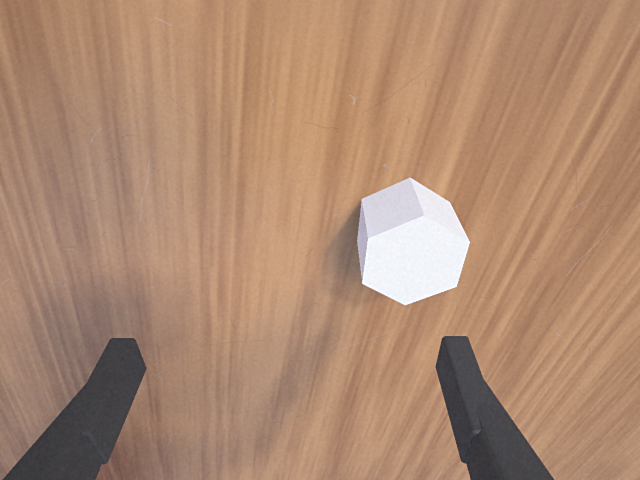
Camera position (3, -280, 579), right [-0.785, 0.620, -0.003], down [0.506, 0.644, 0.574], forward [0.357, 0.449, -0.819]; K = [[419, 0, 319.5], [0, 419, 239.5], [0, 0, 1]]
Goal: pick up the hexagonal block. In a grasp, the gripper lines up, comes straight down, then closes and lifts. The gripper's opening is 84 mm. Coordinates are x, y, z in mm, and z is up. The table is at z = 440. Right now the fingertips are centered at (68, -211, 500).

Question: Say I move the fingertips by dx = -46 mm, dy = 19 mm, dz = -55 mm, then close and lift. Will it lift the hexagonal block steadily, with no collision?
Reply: Yes.

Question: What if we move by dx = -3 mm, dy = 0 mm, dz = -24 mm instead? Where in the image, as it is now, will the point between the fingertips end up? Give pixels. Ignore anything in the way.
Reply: (301, 289)

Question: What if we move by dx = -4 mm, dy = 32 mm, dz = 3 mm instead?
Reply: (365, 410)

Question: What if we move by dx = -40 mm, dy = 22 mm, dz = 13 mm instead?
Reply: (466, 374)

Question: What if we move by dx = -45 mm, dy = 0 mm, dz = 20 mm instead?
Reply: (449, 341)
